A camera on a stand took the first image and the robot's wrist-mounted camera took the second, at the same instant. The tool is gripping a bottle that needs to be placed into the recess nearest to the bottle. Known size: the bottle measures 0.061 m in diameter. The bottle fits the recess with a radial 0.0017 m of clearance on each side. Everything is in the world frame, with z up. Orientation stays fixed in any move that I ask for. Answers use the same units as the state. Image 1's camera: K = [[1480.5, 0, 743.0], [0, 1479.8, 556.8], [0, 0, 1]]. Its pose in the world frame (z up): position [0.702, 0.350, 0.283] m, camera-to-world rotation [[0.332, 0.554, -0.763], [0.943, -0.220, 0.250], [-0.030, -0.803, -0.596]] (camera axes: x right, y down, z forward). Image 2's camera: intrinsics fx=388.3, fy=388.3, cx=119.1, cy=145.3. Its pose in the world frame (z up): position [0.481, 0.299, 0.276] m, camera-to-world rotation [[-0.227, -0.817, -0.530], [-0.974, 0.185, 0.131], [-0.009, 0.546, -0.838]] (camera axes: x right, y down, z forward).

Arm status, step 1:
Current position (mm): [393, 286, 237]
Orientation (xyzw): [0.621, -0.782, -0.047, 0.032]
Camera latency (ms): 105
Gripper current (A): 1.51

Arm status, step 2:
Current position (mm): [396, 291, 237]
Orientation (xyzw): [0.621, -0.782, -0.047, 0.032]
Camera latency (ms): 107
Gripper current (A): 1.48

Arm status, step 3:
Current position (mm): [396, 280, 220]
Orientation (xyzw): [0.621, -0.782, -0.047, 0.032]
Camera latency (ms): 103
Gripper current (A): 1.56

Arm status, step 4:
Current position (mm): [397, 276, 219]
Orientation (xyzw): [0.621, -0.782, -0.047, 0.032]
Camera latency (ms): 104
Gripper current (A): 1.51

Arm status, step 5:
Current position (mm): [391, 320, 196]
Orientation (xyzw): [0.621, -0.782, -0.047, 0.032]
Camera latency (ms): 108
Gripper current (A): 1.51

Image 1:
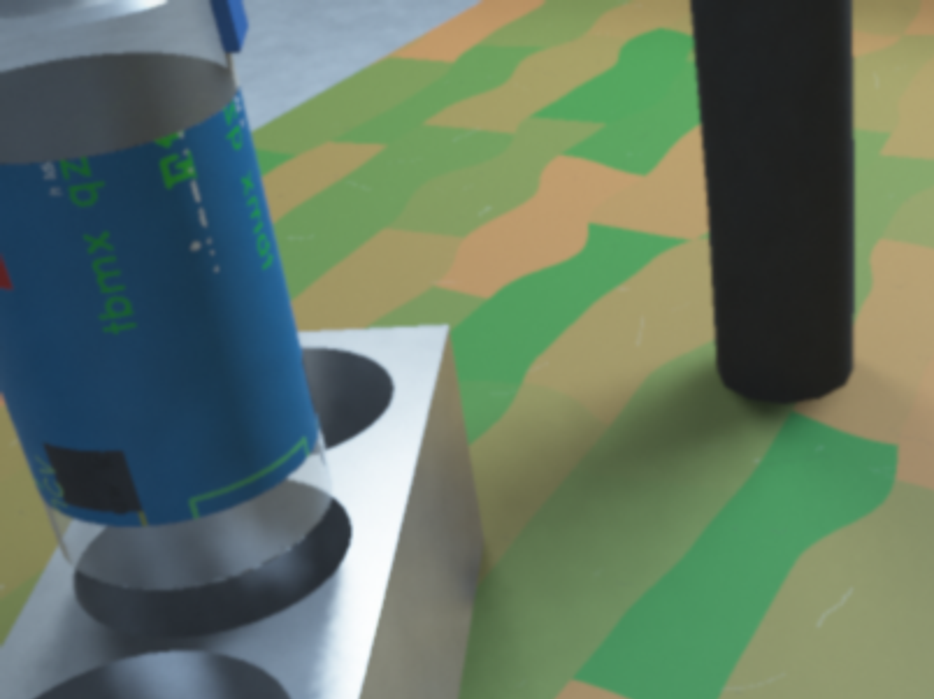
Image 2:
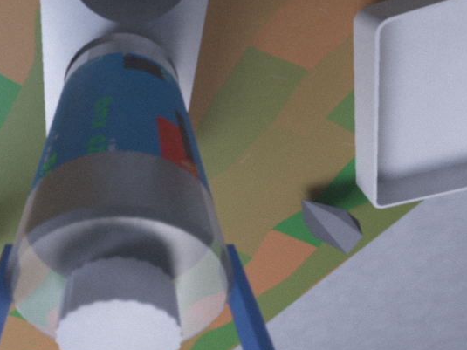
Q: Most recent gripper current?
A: 1.51 A
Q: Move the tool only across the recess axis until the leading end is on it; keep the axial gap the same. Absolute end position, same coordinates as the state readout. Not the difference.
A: [389, 321, 196]
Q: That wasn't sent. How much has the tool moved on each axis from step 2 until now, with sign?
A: [-5, 29, -41]
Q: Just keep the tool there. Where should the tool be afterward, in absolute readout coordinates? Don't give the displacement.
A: [391, 320, 196]
